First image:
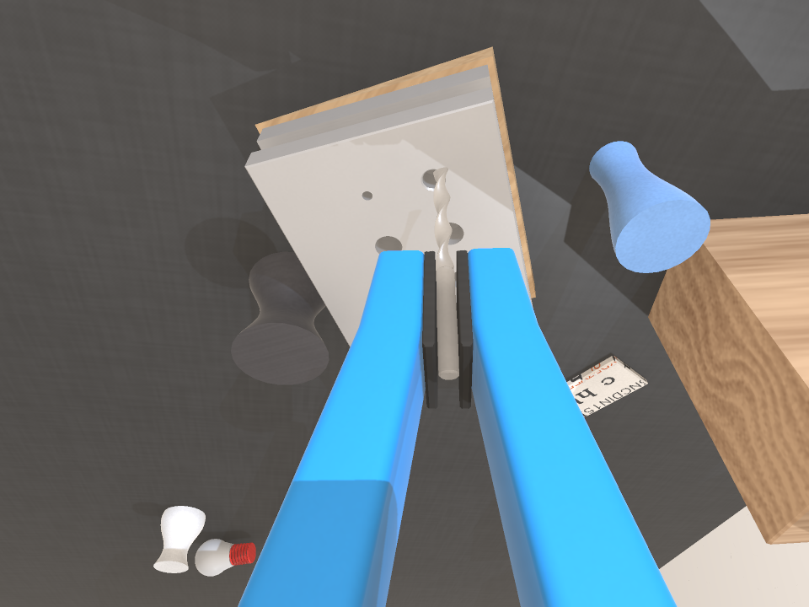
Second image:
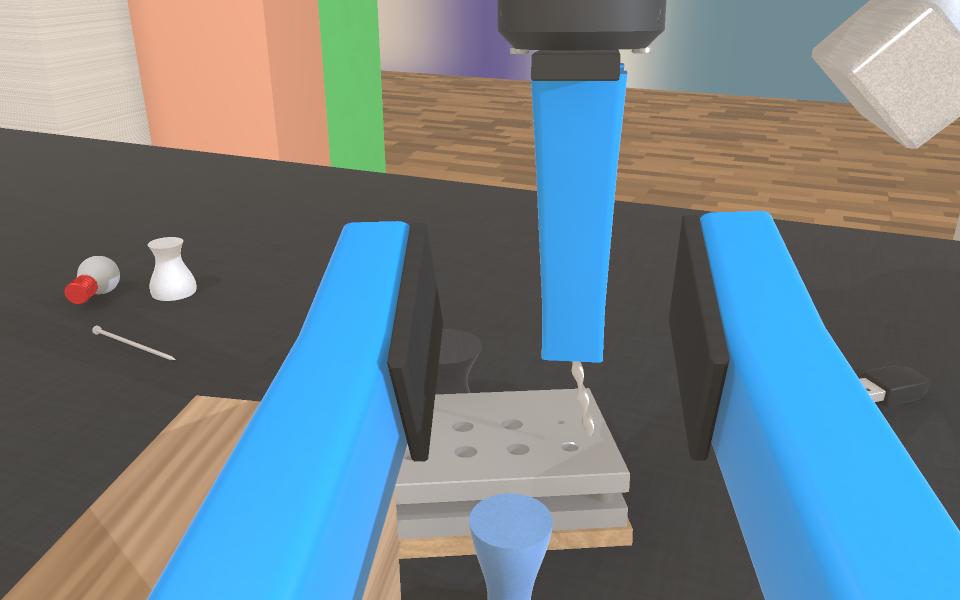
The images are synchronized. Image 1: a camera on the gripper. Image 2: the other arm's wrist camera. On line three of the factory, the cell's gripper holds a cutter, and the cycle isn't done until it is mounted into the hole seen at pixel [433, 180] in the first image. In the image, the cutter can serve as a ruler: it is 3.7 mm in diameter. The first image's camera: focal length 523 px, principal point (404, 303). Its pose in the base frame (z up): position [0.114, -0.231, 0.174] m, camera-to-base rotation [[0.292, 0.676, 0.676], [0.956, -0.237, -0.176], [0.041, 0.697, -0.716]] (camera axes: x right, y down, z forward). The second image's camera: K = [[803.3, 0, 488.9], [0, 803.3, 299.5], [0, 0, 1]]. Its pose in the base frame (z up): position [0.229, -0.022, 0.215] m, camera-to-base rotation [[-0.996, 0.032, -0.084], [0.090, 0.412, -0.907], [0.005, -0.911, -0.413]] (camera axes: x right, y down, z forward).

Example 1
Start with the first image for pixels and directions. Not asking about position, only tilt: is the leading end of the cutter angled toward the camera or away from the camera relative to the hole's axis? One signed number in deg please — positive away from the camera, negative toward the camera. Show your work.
If it were straight, the cutter would be seen about 32° from end-on
It's seen about 43° from end-on
Its rear end leans 43 - 32 = 11° away from the camera, so its leading end points toward the camera
Answer: -11
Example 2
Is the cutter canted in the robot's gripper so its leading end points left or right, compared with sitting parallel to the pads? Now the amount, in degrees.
1° left
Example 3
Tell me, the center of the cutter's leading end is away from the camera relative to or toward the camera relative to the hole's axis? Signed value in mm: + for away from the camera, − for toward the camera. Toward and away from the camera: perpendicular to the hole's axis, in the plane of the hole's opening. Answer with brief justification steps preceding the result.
The first image: leading end at (440, 171), hole at (433, 180)
The second image: leading end at (589, 433), hole at (569, 446)
Let g be the gap along the axis, d the offset away from the first image's camera, and s the offset to the right in the first image
s ≈ 1.8 mm
In the first image it looks -2.0 mm out along the axis: 0.54 g + 0.84 d - 0.01 s = -2.0
In the second image it looks 4.5 mm out along the axis: 0.87 g + 0.02 d - 0.49 s = 4.5
Solving: g = 6.3 mm, d = -6.4 mm
Answer: -6.4
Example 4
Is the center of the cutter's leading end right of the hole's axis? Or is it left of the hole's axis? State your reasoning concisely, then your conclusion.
Leading end at (440, 171), hole at (433, 180)
Gap along the axis ≈ 6.3 mm
Pushed straight in, it lands at (440, 156)
Its miss has a component of 7.3 px right
Scale that way ≈ 4.18 px/mm
Offset = 7.3 / 4.18 = 1.7 mm
Answer: Right
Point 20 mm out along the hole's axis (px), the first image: (432, 230)
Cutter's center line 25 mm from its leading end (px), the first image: (444, 259)
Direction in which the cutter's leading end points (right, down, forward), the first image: [0.01, -0.84, 0.54]
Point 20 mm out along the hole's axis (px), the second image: (571, 391)
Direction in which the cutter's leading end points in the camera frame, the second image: [0.21, 0.93, 0.32]
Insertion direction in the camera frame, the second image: [0.00, 0.94, 0.33]
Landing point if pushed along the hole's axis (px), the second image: (589, 451)
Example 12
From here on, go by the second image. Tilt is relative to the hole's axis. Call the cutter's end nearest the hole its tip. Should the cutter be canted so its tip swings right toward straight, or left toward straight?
Left
